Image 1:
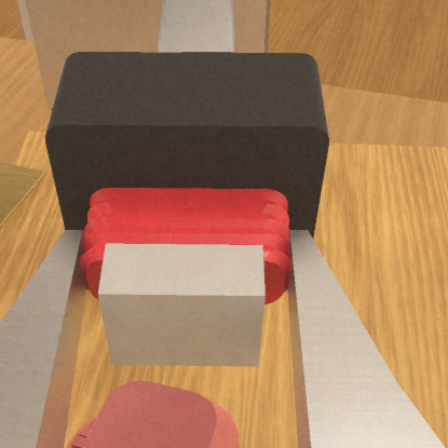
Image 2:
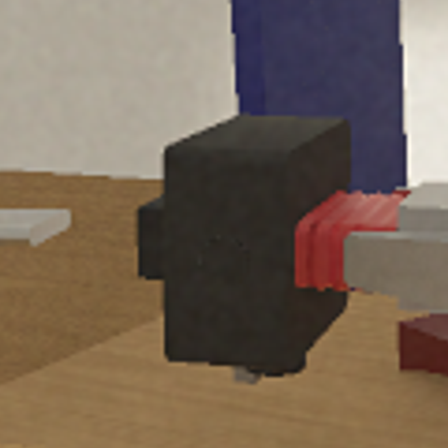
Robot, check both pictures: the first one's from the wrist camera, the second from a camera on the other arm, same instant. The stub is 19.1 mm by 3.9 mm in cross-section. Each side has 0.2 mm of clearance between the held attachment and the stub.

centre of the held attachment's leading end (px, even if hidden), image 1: x=193, y=114
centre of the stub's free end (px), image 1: x=196, y=59
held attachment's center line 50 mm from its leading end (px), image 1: x=185, y=293
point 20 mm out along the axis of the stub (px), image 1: x=194, y=105
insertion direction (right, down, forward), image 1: [0.01, -0.74, 0.67]
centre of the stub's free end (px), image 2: x=50, y=226
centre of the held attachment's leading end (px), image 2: x=164, y=227
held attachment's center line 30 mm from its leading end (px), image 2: x=316, y=236
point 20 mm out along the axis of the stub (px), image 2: x=146, y=227
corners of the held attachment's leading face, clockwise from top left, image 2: x=135, y=207, x=189, y=179, x=189, y=245, x=137, y=279
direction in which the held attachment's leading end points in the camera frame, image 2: [-0.96, -0.04, 0.26]
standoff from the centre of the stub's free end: 23.6 mm
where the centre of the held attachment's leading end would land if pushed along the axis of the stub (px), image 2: x=50, y=226
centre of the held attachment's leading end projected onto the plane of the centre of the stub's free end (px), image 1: x=195, y=59

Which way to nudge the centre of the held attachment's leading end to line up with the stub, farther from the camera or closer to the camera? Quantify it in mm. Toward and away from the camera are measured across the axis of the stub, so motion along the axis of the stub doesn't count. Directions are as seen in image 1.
0.0 mm

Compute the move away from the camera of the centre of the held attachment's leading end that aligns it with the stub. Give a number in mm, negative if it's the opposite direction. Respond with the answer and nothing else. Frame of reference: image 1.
0.0

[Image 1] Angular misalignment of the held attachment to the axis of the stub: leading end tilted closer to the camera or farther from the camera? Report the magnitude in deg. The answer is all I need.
closer, 3 degrees

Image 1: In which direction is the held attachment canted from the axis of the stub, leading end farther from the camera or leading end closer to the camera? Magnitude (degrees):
closer, 3 degrees

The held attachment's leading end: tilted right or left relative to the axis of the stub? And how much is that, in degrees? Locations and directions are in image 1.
0 degrees

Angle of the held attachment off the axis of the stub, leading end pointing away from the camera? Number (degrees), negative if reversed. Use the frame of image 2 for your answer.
0
